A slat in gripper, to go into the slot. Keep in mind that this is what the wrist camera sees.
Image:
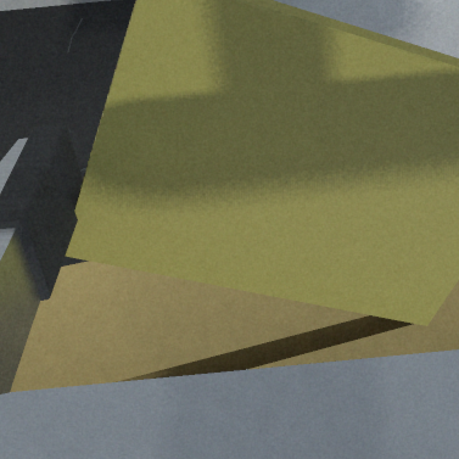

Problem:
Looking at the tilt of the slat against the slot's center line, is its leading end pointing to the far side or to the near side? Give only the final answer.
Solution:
near side

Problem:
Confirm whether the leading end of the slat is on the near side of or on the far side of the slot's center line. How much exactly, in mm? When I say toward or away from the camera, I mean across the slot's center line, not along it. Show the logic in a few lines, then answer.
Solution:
Leading end at (257, 287), slot at (248, 358)
Gap along the axis ≈ 16.5 mm
Pushed straight in, it lands at (251, 345)
Its miss has a component of 12.8 px to the far side
Scale that way ≈ 4.91 px/mm
Offset = 12.8 / 4.91 = 2.6 mm
=> far side, 2.6 mm

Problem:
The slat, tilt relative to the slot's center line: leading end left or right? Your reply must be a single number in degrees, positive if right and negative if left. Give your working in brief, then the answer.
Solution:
Leading end at (257, 287)
50 mm back along its center line: (378, 42)
If it were straight, that would be at (283, 42)
The difference has a component of 96.3 px right
At about 7.83 px/mm, that's 96.3 / 7.83 = 12.3 mm
Its tail end leans asin(12.3 / 50) = 14° that way, so its leading end points left
=> -14

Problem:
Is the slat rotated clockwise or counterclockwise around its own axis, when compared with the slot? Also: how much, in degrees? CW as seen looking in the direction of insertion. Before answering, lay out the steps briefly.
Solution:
Across its leading end, its midline runs from (62, 249) to (425, 320)
Matched to the slot, that would run from (63, 300) to (410, 278)
So it's rolled about 18° clockwise
=> clockwise, 18°

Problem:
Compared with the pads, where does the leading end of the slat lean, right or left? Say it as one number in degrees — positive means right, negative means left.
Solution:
-26
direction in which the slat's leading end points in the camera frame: [-0.41, 0.72, 0.56]
